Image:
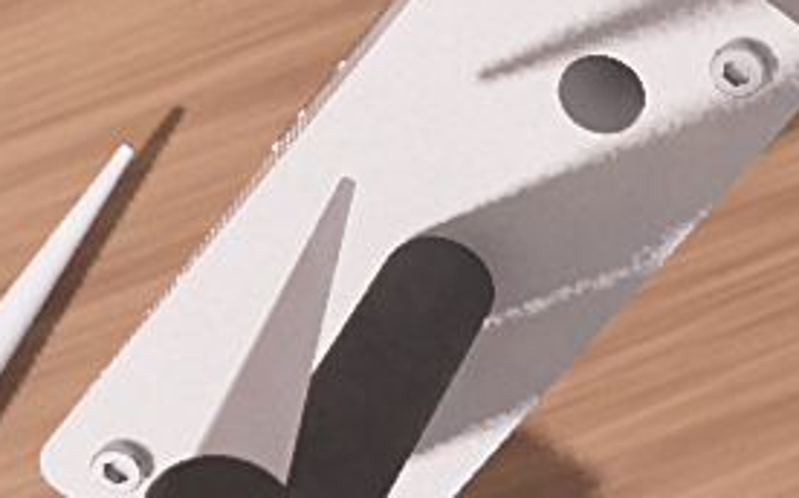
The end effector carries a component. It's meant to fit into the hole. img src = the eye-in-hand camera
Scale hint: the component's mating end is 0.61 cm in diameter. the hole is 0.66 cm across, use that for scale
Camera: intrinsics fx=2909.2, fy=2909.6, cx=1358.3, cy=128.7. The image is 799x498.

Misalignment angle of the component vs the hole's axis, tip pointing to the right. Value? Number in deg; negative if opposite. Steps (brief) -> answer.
Tip at x=347, y=184
30 mm back along its center line: x=267, y=394
If it were straight, that would be at x=199, y=393
The difference has a component of 65.5 px to the right
At about 15.96 px/mm, that's 65.5 / 15.96 = 4.1 mm
Its back end leans asin(4.1 / 30) = 8° that way, so its tip points to the left
Answer: -8
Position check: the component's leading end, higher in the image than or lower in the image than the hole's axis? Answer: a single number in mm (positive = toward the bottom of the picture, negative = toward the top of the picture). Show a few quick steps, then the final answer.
Tip at x=347, y=184, hole at x=601, y=94
Gap along the axis ≈ 11.4 mm
Pushed straight in, it lands at x=393, y=118
Its miss has a component of 23.6 px toward the bottom of the picture
Scale that way ≈ 12.17 px/mm
Offset = 23.6 / 12.17 = 1.9 mm
Answer: 1.9
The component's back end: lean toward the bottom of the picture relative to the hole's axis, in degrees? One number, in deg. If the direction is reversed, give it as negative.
0
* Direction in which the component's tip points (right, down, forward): [-0.14, -0.42, 0.90]
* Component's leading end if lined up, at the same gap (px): x=565, y=159
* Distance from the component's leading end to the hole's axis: 16.1 mm
